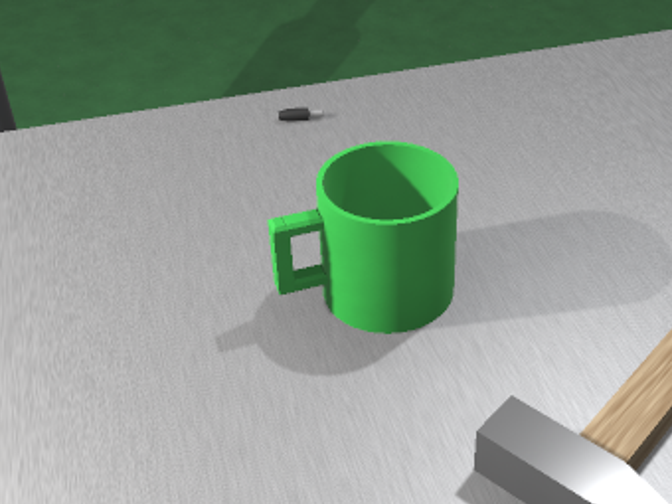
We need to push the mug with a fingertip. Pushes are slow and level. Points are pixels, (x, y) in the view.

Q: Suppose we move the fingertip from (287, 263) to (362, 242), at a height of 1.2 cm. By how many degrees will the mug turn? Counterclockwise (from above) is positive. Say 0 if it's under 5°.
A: -23
